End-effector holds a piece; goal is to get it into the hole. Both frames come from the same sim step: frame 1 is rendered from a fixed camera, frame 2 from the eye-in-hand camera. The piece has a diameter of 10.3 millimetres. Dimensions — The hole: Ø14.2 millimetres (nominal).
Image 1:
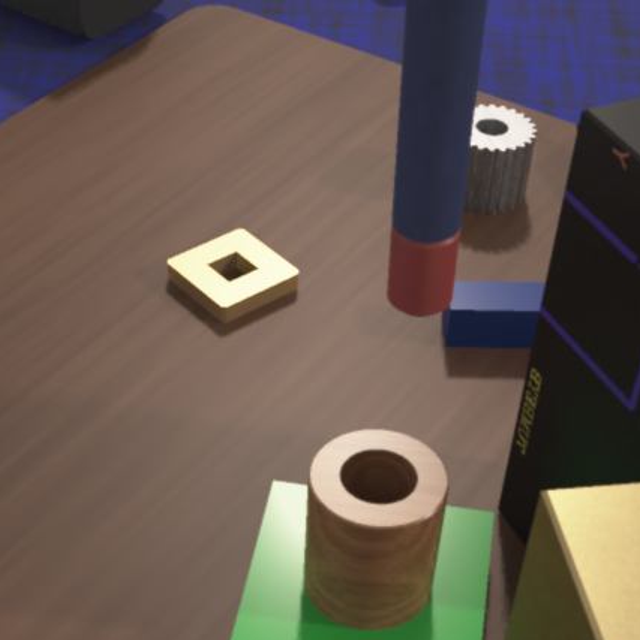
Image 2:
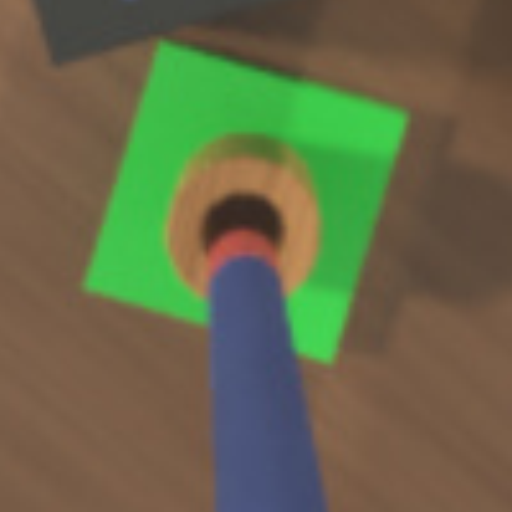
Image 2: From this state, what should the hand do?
Tilt the piece's tail end 2.6° left and 2.1° up in the image, pivoting on its leading end. Shift the piece 3.4 mm down in the image. Then slide it straight in.
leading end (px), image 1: (419, 299)
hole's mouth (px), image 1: (378, 476)
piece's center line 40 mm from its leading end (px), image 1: (440, 64)
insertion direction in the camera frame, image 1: [-0.03, 0.67, 0.74]
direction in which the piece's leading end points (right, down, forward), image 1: [0.00, 0.63, 0.77]
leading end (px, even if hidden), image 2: (242, 264)
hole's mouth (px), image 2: (243, 233)
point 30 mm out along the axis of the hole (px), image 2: (240, 273)
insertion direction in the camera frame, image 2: [-0.02, -0.01, 1.00]
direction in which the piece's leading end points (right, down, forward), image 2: [-0.07, -0.05, 1.00]
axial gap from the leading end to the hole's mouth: 39.4 mm
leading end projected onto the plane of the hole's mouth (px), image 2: (246, 213)
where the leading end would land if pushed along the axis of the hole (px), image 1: (397, 476)
